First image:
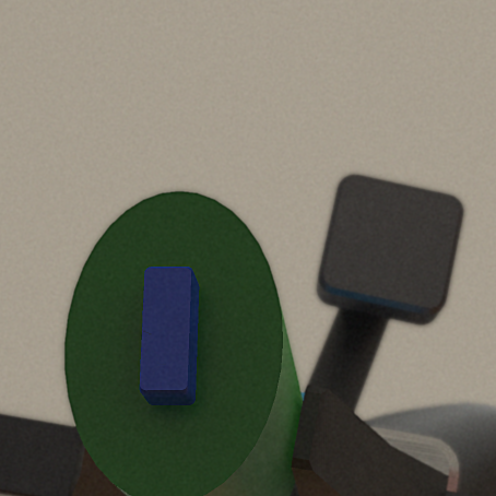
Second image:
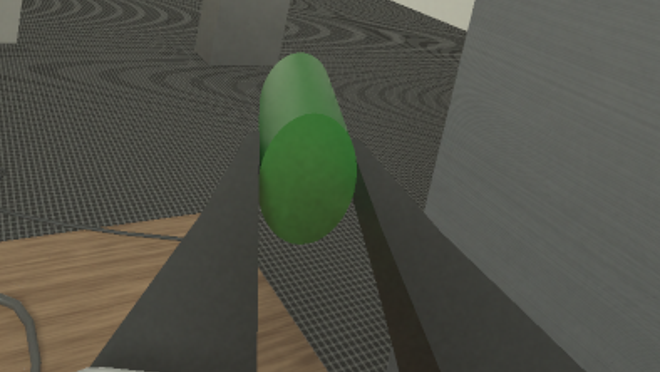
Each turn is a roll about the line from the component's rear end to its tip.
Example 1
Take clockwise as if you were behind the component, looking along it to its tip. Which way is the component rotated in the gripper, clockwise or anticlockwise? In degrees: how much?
Clockwise, 10°
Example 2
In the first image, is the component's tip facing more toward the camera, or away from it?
Toward
